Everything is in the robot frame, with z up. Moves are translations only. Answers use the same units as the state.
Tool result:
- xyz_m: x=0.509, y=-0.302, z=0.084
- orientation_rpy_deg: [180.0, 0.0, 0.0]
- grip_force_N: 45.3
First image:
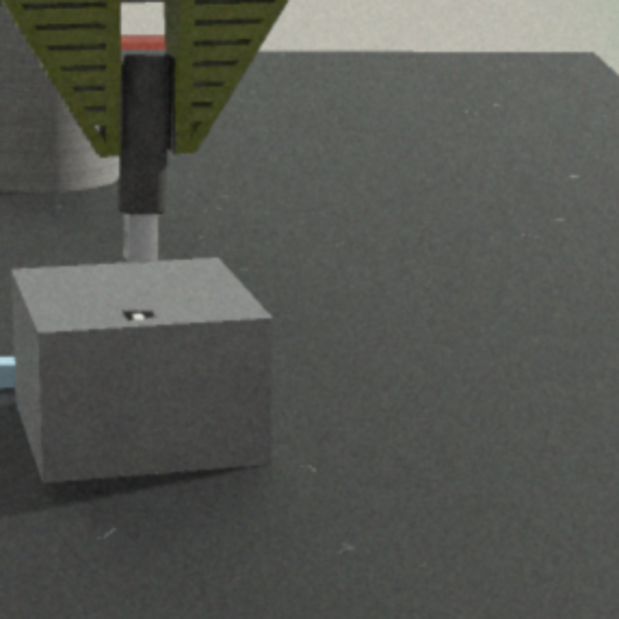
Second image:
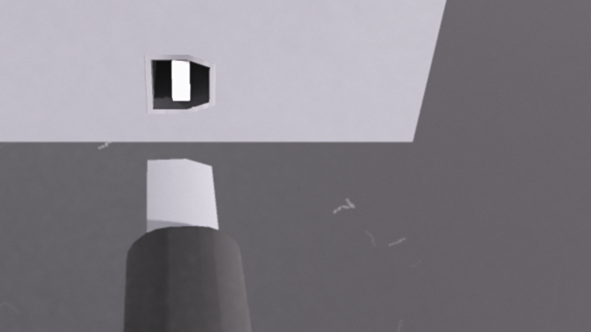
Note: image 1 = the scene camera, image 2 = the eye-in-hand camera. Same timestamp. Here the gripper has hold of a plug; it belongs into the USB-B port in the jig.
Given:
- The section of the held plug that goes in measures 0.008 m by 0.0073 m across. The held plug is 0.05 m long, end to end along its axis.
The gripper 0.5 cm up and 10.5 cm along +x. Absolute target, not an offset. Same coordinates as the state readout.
x=0.614, y=-0.302, z=0.089

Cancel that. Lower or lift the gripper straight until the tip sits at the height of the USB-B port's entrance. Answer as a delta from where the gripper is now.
x=0.000, y=0.000, z=-0.015
